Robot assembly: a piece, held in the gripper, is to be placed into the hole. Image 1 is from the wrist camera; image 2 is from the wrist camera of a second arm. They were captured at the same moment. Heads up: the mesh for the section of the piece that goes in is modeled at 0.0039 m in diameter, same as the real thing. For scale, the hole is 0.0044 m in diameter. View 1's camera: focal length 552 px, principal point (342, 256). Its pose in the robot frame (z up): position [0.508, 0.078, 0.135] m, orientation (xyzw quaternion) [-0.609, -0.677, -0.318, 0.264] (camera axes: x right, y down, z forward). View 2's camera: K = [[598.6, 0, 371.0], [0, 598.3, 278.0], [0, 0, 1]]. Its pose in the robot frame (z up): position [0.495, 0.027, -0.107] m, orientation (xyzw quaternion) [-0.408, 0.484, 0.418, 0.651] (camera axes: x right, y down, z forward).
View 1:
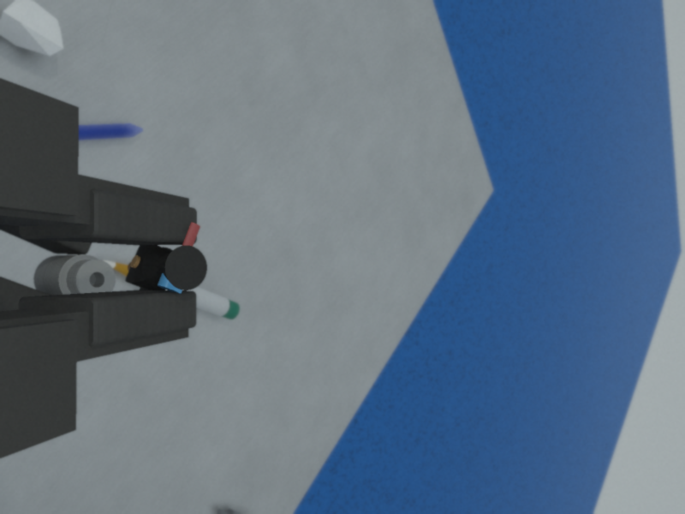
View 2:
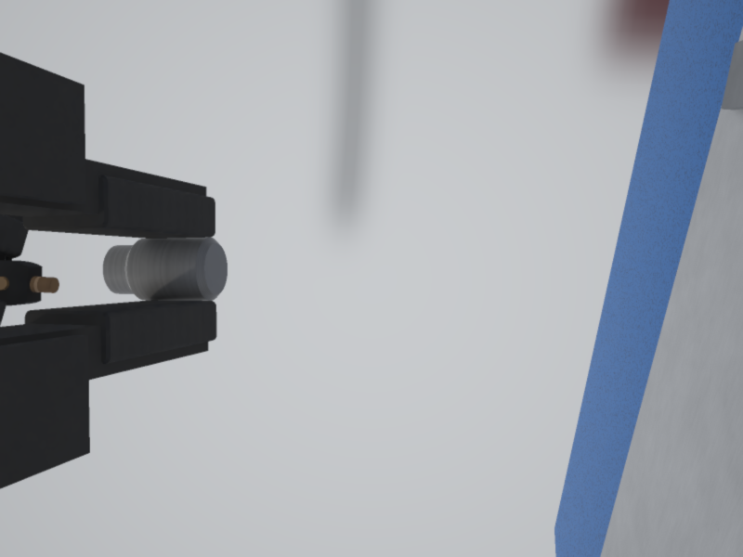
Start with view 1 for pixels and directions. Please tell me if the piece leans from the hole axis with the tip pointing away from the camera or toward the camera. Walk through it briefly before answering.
Tip at (134, 267)
30 mm back along its center line: (185, 267)
If it were straight, that would be at (204, 267)
The difference has a component of 18.1 px toward the camera
At about 3.63 px/mm, that's 18.1 / 3.63 = 5.0 mm
Its tail end leans asin(5.0 / 30) = 10° that way, so its tip points away from the camera
=> away

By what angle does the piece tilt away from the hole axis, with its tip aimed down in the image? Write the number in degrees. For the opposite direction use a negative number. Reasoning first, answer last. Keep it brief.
Tip at (134, 267)
30 mm back along its center line: (185, 267)
If it were straight, that would be at (204, 267)
The difference has a component of 0.4 px down in the image
At about 4.35 px/mm, that's 0.4 / 4.35 = 0.1 mm
Its tail end leans asin(0.1 / 30) = 0° that way
=> 0

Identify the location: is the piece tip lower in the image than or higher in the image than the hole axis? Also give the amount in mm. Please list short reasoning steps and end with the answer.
Tip at (134, 267), hole at (97, 279)
Gap along the axis ≈ 17.0 mm
Pushed straight in, it lands at (102, 267)
Its miss has a component of 12.0 px up in the image
Scale that way ≈ 3.5 px/mm
Offset = 12.0 / 3.5 = 3.4 mm
=> 3.4 mm higher

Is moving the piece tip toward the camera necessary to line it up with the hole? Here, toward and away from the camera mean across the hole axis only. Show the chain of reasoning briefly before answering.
View 1: tip at (134, 267), hole at (97, 279)
View 2: tip at (55, 285), hole at (116, 269)
Let g be the gap along the axis, d the offset away from view 1's camera, and s the offset downward in view 1
s ≈ -3.4 mm
In view 1 it looks 9.0 mm out along the axis: 0.46 g + 0.89 d + 0.02 s = 9.0
In view 2 it looks 14.0 mm out along the axis: 0.83 g - 0.53 d - 0.2 s = 14.0
Solving: g = 17.0 mm, d = 1.4 mm
=> yes
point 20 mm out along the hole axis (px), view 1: (135, 280)
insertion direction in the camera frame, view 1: [-0.78, 0.01, 0.63]
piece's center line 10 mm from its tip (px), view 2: (15, 283)
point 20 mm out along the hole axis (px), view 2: (43, 270)
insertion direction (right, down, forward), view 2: [0.98, 0.00, -0.20]
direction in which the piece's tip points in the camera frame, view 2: [1.00, 0.06, -0.04]
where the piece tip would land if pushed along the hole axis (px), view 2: (117, 285)

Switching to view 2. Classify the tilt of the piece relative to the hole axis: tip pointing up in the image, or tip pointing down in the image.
down

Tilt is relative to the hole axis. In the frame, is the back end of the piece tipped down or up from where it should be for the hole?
up
